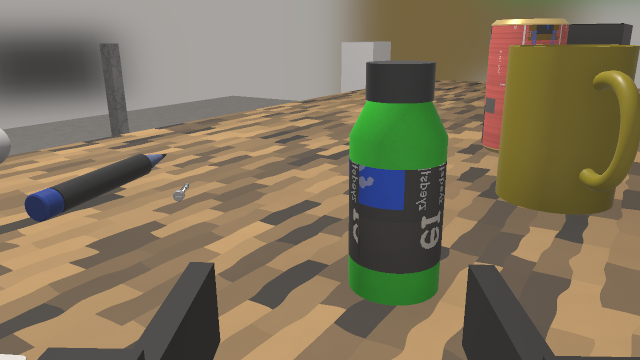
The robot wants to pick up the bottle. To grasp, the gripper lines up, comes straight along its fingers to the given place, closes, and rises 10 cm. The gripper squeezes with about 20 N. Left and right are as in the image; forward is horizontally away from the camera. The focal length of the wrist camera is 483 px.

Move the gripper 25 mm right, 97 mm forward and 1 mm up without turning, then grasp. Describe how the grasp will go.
It's held firmly, and lifts cleanly.

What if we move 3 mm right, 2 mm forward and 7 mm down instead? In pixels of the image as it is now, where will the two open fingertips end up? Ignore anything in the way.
(233, 321) and (473, 324)

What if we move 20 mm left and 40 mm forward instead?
(183, 239) and (370, 241)

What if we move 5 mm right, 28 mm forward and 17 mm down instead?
(255, 302) and (451, 305)

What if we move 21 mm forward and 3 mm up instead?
(231, 254) and (444, 256)
